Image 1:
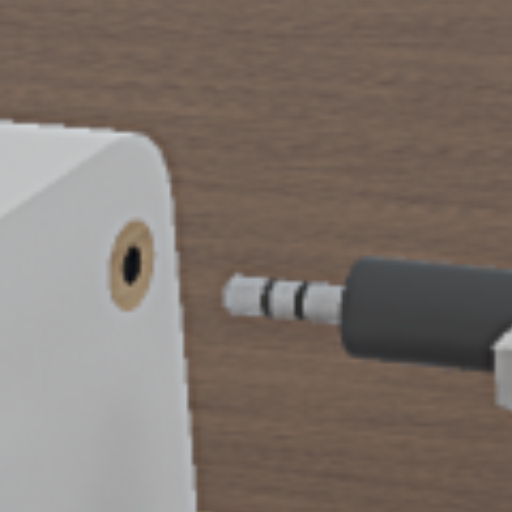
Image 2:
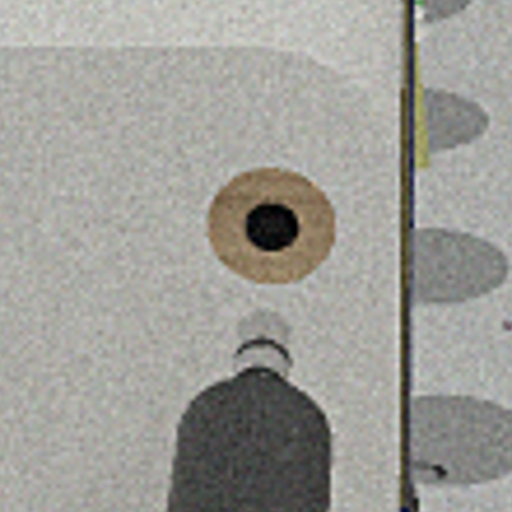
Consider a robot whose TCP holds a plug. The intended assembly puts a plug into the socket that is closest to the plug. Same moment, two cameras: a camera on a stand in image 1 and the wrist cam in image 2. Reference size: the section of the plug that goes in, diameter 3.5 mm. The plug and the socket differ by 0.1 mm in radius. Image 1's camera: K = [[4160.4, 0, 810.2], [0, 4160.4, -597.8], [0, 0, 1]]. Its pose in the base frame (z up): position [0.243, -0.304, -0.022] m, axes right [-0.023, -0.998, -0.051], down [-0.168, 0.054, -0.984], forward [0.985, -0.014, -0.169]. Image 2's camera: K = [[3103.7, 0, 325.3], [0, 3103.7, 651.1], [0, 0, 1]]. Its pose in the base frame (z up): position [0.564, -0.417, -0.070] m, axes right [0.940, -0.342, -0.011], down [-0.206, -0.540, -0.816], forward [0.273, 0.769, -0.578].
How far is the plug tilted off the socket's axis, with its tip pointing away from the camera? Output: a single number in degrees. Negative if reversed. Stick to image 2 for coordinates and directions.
0
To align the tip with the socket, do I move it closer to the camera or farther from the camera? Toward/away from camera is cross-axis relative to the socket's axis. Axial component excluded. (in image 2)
Closer
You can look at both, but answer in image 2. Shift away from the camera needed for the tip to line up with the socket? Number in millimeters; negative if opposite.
-1.9
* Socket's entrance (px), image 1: (131, 265)
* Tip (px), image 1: (230, 294)
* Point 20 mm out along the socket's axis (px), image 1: (318, 283)
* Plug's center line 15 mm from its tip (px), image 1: (371, 308)
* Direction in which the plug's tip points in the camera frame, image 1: [-0.94, -0.01, 0.35]
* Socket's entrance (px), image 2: (271, 226)
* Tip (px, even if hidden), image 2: (265, 329)
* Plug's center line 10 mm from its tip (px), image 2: (257, 409)
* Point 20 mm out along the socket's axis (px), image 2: (256, 378)
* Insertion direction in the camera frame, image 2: [0.03, -0.58, 0.82]
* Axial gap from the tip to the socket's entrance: 10.4 mm
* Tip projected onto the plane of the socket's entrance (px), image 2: (272, 252)
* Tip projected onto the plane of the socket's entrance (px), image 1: (133, 284)
